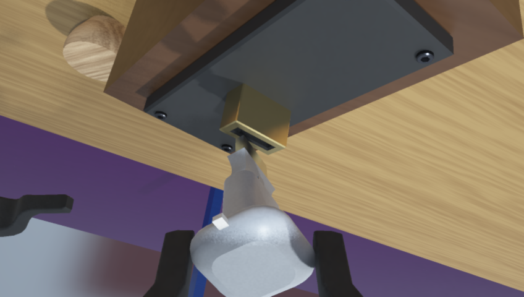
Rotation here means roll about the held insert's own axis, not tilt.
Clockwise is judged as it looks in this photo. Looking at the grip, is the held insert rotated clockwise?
No

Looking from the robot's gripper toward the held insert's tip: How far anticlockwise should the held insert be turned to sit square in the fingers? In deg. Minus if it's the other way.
-31.3

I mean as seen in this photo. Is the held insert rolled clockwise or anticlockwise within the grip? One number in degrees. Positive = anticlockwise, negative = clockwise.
31.3
